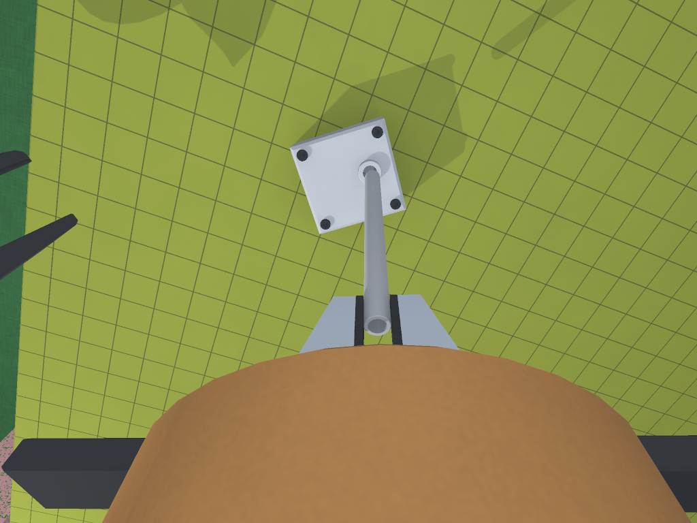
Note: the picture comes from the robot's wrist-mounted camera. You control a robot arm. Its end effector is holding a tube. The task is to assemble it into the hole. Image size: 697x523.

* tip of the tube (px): x=372, y=177
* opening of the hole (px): x=370, y=172
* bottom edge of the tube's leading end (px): x=372, y=184
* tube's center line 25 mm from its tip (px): x=373, y=198
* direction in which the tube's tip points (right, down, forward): [0.03, -0.56, 0.83]

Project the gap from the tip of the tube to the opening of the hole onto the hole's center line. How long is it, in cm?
Can't tell exactly from nearly end-on: roughly 0.00 to 2.10 cm. A look from the side would help.
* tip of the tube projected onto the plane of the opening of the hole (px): x=370, y=171

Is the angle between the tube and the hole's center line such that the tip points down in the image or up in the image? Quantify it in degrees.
11.1° up

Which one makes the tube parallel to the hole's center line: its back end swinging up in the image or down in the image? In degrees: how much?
11.1° up

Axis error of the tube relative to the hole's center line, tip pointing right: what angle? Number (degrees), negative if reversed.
2.8

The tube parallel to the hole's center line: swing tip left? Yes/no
yes
